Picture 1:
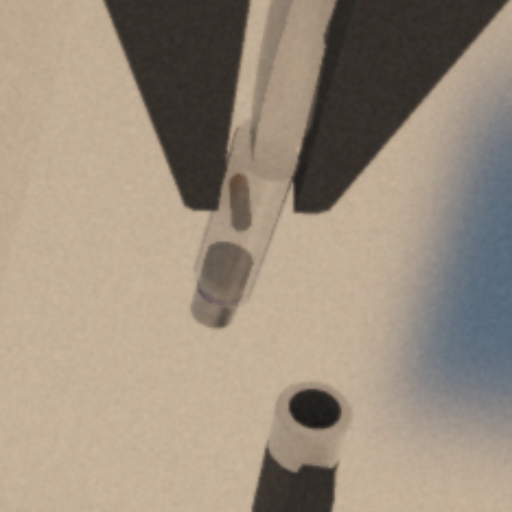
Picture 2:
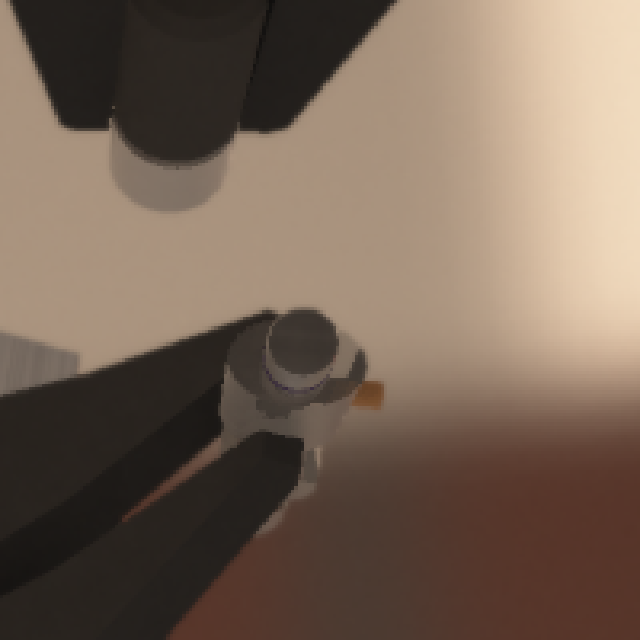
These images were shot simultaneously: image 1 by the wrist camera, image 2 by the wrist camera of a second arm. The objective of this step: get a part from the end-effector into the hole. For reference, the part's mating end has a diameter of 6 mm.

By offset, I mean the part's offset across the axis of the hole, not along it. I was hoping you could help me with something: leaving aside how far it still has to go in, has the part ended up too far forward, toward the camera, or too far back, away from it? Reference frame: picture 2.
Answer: forward

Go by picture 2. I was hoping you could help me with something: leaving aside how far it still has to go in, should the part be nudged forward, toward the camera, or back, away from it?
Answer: back

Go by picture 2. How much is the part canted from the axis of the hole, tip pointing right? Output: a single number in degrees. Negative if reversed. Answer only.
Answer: -2.6

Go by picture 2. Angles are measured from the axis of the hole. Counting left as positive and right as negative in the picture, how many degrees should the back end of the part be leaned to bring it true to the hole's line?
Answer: 2.6°

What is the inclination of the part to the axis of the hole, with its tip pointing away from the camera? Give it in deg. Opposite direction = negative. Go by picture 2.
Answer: -9.5

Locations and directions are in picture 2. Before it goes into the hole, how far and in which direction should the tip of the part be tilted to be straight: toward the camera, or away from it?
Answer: 9.5° away from the camera
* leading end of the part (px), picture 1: [211, 313]
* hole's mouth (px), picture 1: [315, 409]
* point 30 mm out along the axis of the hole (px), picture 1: [369, 215]
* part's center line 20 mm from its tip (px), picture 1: [255, 180]
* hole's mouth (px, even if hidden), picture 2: [168, 160]
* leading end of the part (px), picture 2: [303, 341]
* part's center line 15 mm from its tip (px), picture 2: [288, 389]
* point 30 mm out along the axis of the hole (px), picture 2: [141, 322]
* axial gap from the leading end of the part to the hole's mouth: 2.8 mm
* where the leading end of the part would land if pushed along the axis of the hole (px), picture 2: [309, 326]
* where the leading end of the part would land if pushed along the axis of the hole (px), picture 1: [209, 329]

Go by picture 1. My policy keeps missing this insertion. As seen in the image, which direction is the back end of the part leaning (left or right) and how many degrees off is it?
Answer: Right, 8.1 degrees

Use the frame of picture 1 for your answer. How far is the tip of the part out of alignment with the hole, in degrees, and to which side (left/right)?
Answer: 8.1 degrees, left

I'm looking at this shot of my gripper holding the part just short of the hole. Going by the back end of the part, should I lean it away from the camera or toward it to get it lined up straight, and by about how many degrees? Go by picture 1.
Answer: Toward the camera, 5.5°
